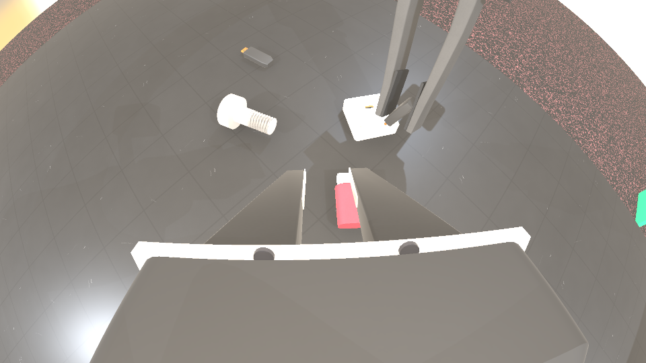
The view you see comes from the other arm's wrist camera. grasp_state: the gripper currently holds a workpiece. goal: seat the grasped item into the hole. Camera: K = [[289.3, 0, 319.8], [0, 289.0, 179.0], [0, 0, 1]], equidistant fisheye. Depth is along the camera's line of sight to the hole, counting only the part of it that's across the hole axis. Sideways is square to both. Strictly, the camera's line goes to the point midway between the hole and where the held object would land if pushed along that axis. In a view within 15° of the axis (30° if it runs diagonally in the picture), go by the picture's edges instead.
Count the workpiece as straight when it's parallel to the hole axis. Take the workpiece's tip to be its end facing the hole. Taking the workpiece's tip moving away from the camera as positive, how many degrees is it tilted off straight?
7°
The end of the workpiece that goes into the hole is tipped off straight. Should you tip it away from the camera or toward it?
toward
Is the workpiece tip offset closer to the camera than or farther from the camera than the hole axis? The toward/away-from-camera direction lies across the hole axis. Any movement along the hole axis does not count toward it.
Closer
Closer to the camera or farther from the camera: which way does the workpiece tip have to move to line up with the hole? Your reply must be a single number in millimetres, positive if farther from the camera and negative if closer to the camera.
12.4
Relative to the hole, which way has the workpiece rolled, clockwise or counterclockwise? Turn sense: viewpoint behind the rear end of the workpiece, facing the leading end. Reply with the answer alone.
Counterclockwise
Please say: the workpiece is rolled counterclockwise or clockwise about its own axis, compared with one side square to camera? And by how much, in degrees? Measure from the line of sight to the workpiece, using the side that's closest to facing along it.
Hard to tell from this view: somewhere between 19° clockwise and 16° counterclockwise. I'd look again from closer, or from another side.
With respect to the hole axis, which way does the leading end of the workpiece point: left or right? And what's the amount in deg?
Left, 17°
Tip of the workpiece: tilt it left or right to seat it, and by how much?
Right by 17°
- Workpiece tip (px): (386,122)
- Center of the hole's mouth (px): (369,106)
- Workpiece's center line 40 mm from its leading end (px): (410,103)
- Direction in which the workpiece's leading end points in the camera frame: [-0.26, 0.20, 0.94]
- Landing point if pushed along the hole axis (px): (386,123)
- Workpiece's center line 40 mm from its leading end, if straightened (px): (398,93)
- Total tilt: 18°
